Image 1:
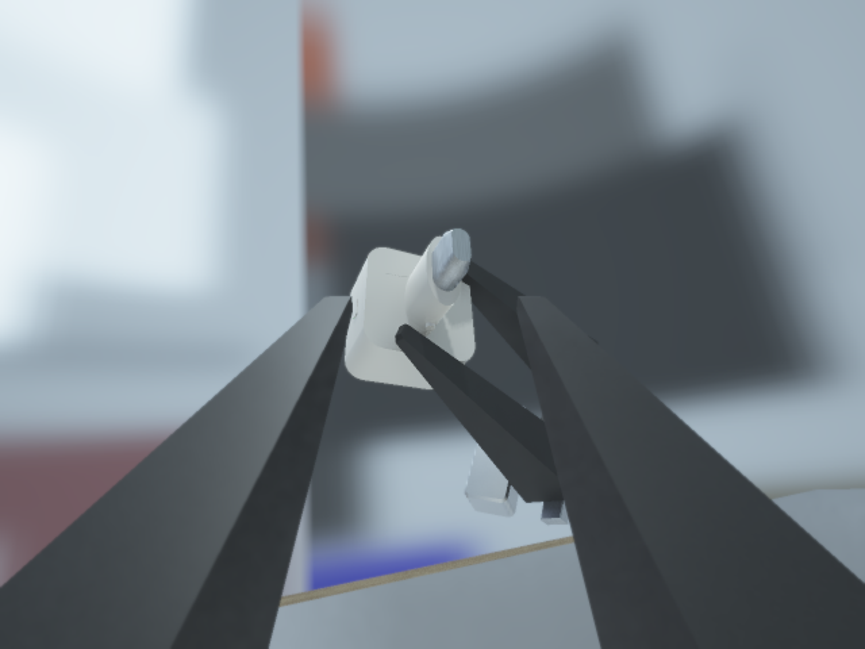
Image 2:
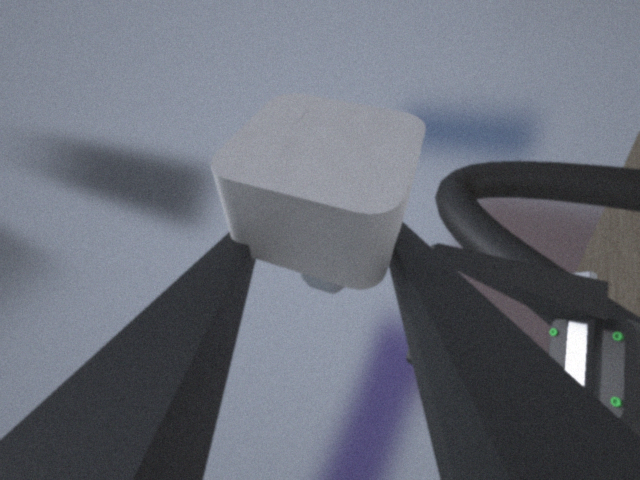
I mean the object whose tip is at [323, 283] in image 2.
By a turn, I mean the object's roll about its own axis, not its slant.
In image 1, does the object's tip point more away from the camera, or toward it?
Toward
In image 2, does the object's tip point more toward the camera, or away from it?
Away
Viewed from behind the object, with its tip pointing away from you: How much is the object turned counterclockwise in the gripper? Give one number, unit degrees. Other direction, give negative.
-21
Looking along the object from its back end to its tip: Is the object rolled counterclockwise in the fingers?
No
